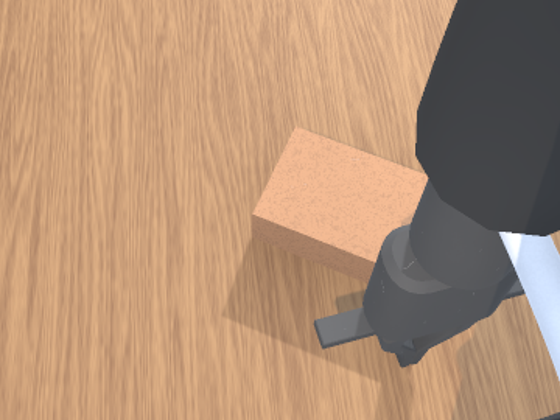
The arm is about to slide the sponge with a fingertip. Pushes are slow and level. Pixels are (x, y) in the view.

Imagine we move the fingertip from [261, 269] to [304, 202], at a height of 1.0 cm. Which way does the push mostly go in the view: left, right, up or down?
up

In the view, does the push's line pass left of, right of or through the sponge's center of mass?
Left of it

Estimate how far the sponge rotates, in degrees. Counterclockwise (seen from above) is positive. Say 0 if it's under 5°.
-28
